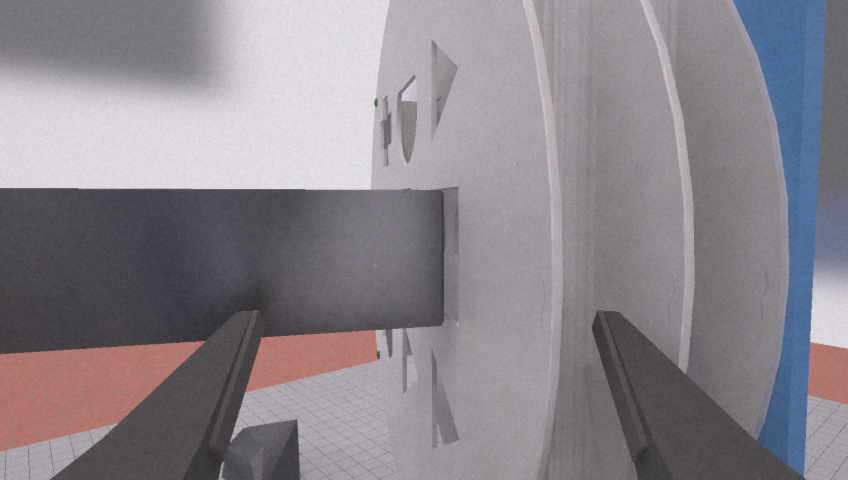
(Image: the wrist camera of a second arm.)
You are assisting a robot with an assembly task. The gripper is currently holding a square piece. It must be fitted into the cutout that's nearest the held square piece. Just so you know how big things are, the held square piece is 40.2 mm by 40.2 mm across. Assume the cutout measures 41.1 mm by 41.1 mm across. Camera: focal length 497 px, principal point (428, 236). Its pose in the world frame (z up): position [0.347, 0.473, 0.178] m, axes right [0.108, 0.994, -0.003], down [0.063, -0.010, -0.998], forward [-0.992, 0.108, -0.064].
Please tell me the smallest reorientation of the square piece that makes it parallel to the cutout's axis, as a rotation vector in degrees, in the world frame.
[0, 0, 0]
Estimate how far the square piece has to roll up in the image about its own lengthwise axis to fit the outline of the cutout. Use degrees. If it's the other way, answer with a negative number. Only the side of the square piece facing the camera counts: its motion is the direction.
0
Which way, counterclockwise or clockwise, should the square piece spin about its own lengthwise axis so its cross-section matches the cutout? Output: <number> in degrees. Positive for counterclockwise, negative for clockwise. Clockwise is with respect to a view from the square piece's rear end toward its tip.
0
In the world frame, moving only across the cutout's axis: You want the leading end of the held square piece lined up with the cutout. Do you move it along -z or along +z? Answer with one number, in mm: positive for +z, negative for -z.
0.1
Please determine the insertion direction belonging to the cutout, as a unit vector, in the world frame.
[-0.14, 0.99, 0.00]
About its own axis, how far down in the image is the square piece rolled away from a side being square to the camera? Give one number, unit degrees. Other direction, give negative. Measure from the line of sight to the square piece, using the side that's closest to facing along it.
6
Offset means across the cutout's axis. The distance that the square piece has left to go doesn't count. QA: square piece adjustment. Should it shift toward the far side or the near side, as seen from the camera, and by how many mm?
Far side, 3.1 mm
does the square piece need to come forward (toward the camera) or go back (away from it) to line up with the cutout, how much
back, 3.1 mm
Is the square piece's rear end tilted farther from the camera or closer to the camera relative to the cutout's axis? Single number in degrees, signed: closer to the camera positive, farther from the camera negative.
0
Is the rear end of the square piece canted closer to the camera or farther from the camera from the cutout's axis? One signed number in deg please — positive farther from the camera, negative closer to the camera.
0
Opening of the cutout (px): (439, 250)
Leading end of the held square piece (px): (428, 252)
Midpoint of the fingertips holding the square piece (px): (23, 260)
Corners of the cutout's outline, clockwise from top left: (425, 192), (457, 188), (457, 324), (425, 299)
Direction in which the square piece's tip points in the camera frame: [0.97, -0.02, 0.24]
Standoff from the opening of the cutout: 4.7 mm
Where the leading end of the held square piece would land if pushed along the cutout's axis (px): (442, 251)
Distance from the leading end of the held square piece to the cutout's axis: 3.2 mm
